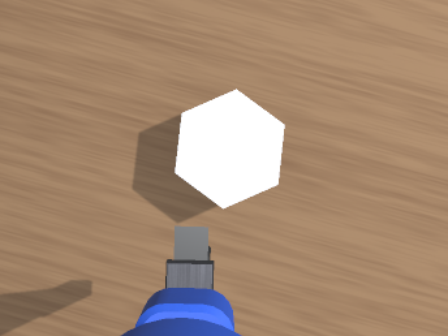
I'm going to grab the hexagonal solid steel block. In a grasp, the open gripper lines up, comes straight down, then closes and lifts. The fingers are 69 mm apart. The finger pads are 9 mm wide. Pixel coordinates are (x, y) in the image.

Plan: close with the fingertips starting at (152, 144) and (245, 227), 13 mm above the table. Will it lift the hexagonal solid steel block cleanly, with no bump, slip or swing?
No
